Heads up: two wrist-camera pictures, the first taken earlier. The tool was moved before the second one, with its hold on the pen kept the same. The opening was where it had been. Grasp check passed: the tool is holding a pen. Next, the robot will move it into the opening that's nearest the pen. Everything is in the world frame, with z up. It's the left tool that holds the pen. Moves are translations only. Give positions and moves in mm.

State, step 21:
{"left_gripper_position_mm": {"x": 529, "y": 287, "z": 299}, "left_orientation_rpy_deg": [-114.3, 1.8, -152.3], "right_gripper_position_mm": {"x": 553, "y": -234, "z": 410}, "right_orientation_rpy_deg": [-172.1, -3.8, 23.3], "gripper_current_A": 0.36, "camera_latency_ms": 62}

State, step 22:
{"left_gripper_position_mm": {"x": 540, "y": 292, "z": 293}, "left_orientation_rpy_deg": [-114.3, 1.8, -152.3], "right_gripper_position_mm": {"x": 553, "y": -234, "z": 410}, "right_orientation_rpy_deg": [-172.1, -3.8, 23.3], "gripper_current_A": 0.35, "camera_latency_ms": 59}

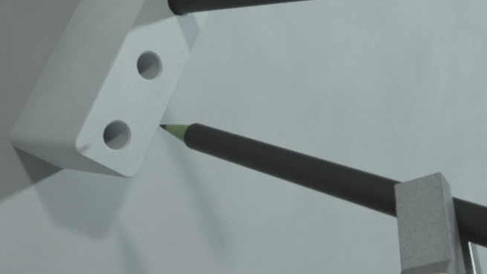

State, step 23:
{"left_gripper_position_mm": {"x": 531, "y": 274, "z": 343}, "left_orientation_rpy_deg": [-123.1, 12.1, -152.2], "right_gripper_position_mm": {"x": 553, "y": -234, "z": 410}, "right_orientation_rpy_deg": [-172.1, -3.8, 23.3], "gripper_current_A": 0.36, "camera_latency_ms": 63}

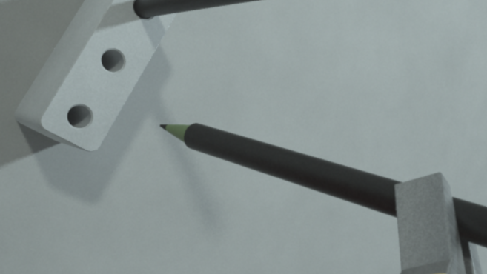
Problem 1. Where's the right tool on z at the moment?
410 mm

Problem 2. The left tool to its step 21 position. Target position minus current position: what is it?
{"x": -2, "y": 13, "z": -44}

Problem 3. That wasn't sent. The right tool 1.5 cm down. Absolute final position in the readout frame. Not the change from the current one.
{"x": 553, "y": -234, "z": 395}
